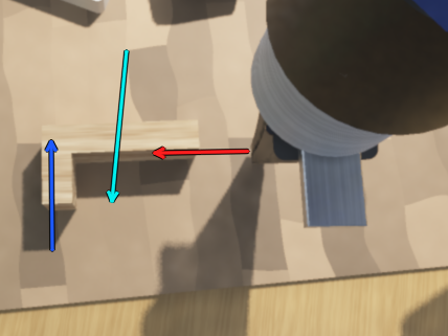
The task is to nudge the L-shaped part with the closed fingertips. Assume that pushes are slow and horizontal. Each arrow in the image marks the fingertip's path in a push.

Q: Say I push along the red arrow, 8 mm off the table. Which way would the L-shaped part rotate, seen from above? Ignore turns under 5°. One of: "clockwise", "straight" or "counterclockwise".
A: straight
